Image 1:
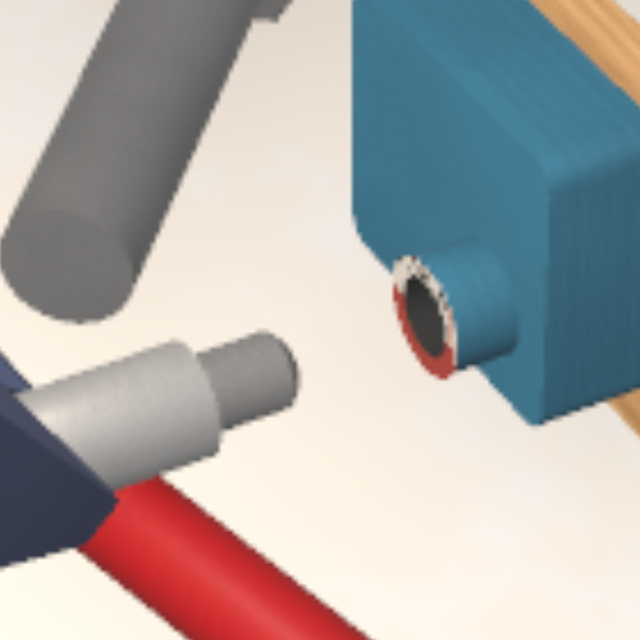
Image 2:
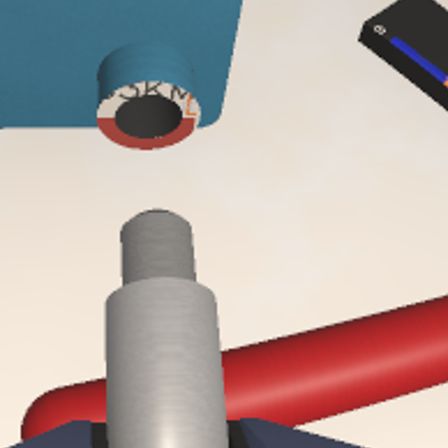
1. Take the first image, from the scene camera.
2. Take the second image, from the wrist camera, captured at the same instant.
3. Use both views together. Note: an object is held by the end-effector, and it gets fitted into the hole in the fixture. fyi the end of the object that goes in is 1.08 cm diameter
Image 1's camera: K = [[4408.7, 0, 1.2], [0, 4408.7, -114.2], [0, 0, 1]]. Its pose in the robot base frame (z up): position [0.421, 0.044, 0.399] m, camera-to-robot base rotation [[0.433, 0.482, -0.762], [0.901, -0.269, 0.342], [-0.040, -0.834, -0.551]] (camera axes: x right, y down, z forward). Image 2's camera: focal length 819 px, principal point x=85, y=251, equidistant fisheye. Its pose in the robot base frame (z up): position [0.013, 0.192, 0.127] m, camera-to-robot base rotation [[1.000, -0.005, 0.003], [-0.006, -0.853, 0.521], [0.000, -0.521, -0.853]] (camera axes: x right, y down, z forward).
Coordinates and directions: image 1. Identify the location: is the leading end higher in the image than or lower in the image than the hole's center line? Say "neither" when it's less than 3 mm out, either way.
neither

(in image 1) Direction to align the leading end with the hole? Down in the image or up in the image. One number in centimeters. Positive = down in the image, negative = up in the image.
-0.01

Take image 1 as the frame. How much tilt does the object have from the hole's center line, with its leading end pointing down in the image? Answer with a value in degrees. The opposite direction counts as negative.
0

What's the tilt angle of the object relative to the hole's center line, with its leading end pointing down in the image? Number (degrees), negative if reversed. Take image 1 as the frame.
0

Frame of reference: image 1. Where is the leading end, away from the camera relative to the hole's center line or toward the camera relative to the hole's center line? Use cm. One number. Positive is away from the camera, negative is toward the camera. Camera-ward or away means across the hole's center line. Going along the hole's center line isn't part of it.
+0.01
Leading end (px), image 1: x=286, y=365
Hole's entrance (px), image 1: x=424, y=317
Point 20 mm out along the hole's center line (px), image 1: x=293, y=362
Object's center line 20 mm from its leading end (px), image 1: x=151, y=412
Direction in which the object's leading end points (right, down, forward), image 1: [0.90, -0.27, 0.34]
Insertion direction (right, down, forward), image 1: [0.90, -0.27, 0.34]
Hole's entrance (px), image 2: x=148, y=117
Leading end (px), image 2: x=155, y=223
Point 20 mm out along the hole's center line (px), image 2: x=155, y=216
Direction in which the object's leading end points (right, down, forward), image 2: [-0.01, -0.85, 0.52]
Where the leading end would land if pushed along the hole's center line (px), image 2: x=148, y=117
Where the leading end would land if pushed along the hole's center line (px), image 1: x=424, y=317
